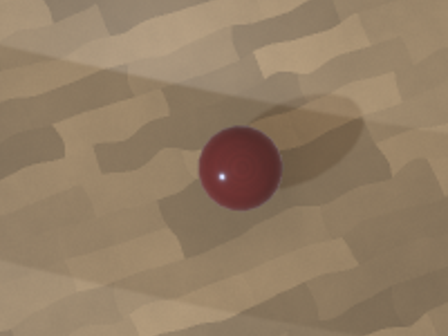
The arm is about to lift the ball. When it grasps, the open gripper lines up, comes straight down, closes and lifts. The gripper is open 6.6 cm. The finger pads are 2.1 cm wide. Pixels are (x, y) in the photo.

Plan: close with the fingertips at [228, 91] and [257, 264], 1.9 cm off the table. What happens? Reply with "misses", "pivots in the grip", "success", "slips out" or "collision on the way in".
success
